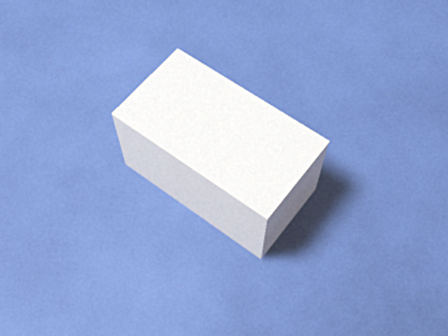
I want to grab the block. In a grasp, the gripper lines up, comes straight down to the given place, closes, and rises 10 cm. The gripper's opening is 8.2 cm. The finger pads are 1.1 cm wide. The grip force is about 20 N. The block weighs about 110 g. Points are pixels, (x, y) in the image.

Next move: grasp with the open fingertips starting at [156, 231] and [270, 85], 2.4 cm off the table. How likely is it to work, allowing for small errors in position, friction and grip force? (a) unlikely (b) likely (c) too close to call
b
